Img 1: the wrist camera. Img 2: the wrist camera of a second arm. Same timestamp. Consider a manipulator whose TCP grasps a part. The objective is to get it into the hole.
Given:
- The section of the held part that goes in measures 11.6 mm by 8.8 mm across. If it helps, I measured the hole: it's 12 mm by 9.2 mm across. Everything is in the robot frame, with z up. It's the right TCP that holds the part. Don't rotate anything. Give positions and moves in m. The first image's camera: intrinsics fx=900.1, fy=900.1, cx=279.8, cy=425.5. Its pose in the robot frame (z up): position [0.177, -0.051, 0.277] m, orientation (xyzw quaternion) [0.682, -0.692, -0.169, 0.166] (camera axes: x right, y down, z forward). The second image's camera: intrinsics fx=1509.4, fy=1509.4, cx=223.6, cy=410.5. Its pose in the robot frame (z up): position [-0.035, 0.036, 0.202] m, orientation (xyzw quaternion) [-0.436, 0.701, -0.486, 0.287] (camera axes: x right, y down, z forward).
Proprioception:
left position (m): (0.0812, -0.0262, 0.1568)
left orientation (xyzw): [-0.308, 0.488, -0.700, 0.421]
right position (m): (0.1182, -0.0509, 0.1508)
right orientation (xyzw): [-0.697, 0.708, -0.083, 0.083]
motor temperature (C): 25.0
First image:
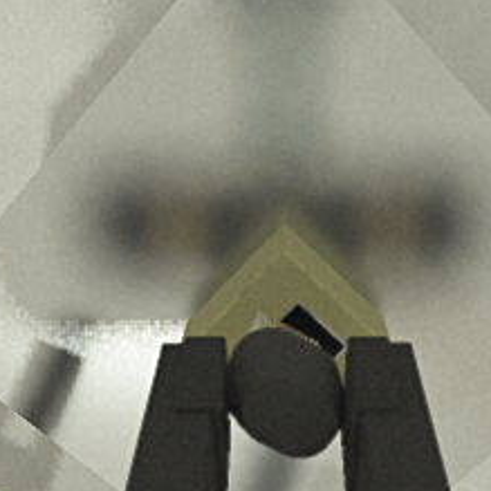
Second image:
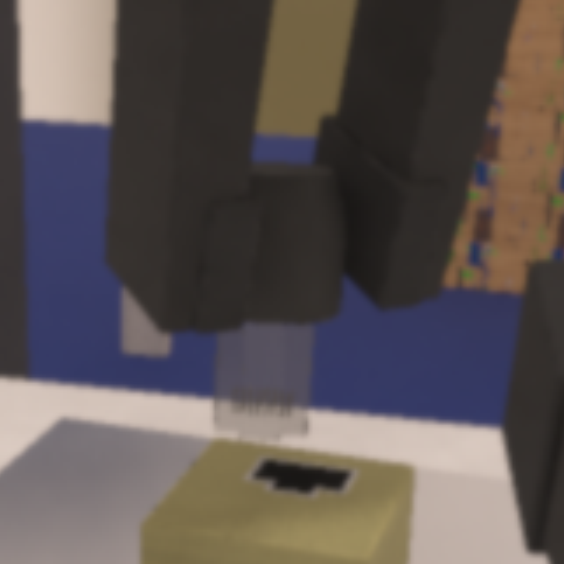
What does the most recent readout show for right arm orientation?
[-0.697, 0.708, -0.083, 0.083]
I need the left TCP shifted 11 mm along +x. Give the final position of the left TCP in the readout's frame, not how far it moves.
(0.0922, -0.0262, 0.1568)
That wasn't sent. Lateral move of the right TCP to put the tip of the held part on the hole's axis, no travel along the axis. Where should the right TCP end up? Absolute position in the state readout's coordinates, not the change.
(0.1162, -0.0561, 0.1508)
